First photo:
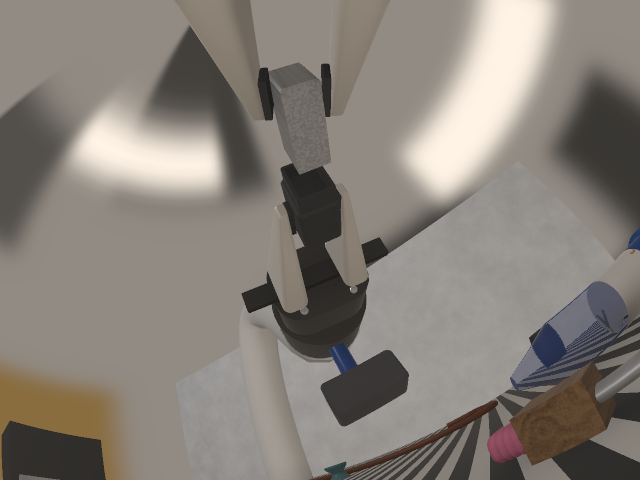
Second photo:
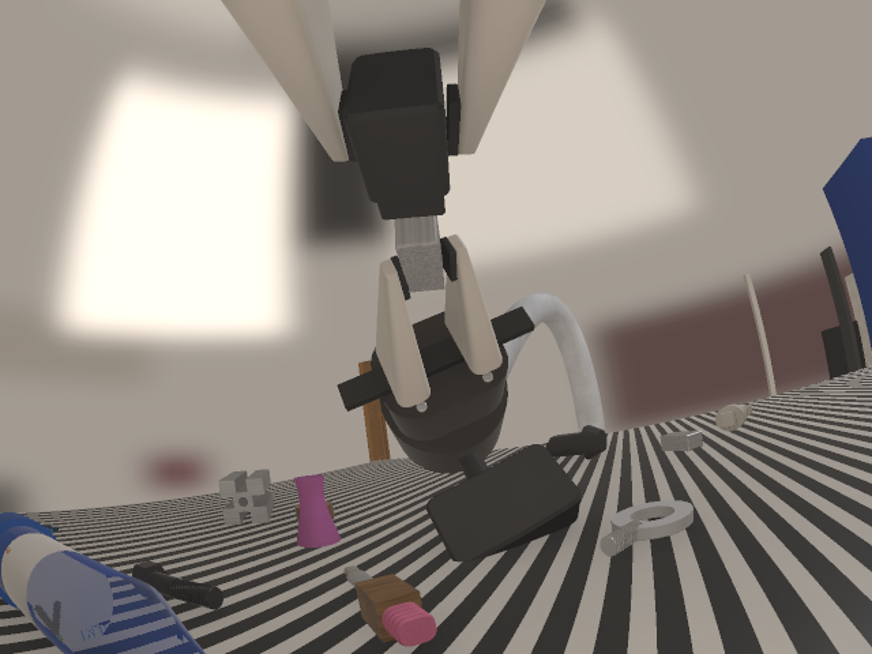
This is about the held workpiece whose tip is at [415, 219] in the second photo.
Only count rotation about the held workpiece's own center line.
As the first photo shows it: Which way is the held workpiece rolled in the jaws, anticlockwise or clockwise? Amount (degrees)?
21° anticlockwise

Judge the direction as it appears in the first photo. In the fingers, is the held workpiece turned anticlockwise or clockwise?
anticlockwise
